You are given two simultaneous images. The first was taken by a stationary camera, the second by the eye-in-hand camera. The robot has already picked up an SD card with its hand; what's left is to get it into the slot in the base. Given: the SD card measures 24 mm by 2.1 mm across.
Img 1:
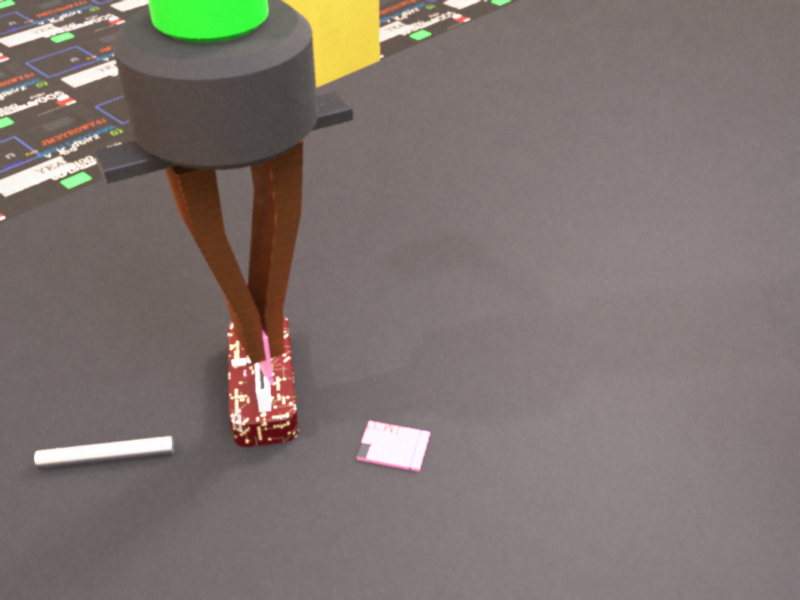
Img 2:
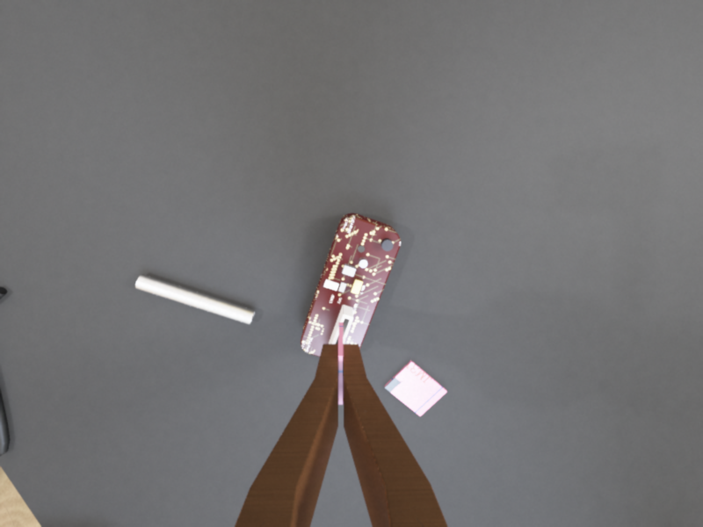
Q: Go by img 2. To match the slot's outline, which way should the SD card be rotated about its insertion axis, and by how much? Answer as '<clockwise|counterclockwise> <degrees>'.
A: clockwise 19
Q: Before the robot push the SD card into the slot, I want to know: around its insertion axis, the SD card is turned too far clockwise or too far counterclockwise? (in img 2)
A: Too far counterclockwise
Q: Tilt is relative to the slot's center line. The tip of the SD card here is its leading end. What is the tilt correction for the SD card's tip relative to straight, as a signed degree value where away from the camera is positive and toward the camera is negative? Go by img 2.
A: +2°
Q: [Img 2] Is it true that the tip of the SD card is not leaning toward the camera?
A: No
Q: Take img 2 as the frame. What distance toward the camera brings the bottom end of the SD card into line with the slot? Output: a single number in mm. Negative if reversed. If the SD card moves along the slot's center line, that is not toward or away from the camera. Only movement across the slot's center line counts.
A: 0.6
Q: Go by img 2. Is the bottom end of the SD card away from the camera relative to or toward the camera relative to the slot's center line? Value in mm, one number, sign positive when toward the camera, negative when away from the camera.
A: -0.6
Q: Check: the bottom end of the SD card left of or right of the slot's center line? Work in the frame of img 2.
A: Right
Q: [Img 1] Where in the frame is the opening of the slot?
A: (261, 372)
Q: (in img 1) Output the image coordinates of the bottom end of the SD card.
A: (262, 368)
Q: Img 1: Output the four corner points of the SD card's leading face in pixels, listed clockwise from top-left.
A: (252, 354), (256, 352), (273, 383), (269, 385)
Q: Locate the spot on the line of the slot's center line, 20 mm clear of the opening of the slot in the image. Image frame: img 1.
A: (257, 342)
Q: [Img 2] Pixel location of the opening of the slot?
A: (339, 339)
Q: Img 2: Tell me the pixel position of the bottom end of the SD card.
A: (341, 343)
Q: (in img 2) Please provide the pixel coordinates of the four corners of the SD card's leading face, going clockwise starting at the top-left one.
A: (338, 321), (343, 321), (343, 364), (339, 364)
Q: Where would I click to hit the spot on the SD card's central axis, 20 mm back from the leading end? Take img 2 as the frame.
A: (340, 365)
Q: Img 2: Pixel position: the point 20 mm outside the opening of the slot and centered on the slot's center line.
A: (339, 359)
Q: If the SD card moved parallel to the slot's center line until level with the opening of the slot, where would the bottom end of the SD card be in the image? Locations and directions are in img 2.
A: (341, 341)
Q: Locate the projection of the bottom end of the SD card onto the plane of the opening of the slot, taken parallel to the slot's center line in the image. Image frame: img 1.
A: (263, 372)
